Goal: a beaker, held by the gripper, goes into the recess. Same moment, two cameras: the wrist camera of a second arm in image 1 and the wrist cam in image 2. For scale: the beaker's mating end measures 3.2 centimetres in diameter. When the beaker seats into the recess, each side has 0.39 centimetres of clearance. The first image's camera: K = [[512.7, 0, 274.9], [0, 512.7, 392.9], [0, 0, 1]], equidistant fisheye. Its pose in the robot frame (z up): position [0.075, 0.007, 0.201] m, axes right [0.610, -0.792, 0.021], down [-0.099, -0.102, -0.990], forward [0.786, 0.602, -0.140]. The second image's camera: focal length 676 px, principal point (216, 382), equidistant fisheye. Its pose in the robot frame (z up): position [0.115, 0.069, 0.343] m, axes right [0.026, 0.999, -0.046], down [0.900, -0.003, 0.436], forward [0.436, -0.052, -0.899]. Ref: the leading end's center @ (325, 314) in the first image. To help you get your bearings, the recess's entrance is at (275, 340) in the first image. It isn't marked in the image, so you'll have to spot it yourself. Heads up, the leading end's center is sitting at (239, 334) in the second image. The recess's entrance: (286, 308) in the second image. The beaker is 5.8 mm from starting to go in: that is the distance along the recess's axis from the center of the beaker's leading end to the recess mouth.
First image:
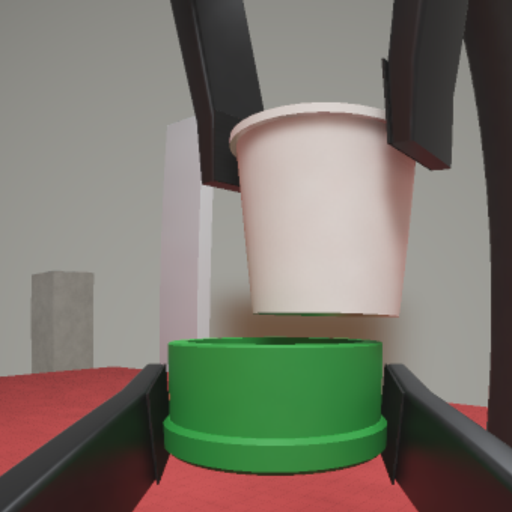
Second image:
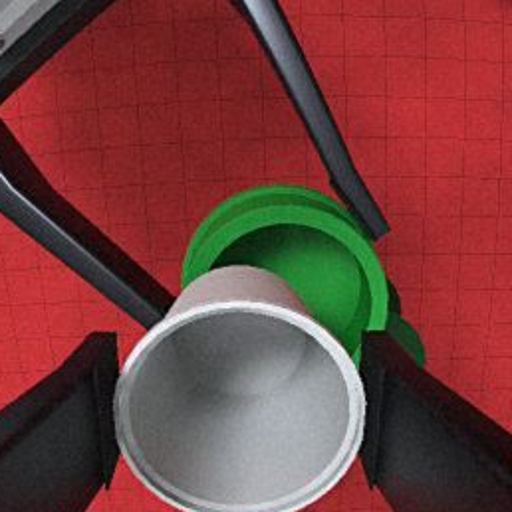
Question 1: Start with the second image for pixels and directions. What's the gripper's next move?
Shift the beaker 1.12 cm right and 0.30 cm closer to the camera. Then guide it straight in.
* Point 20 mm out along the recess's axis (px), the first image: (275, 251)
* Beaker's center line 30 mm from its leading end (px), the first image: (326, 182)
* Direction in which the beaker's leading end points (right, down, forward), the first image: [-0.01, 0.99, 0.13]
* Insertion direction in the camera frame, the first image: [0.00, 0.99, 0.14]
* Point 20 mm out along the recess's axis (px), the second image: (292, 340)
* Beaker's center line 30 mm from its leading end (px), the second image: (239, 395)
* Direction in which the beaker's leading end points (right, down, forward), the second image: [0.03, -0.44, 0.90]
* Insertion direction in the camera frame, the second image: [0.03, -0.42, 0.91]
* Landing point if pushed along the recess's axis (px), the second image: (239, 325)
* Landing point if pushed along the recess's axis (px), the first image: (325, 341)
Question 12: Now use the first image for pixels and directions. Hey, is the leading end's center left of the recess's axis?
No
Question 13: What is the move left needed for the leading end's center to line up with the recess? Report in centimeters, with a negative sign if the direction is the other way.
1.12
